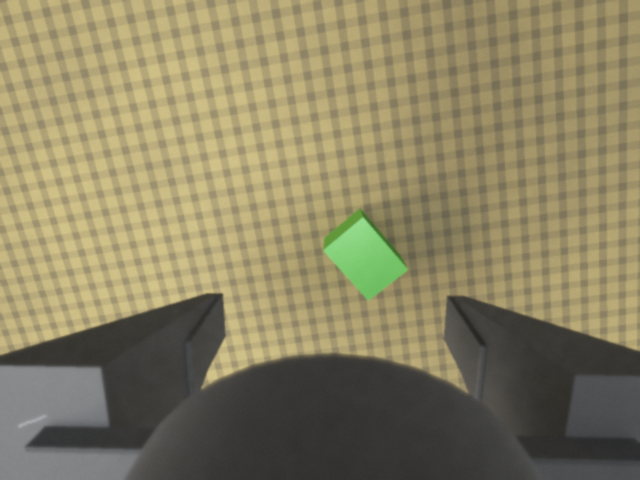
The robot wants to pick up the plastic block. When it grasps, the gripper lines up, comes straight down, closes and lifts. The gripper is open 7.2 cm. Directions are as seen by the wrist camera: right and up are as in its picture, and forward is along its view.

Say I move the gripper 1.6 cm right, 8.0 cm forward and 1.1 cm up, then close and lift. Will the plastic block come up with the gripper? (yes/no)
yes
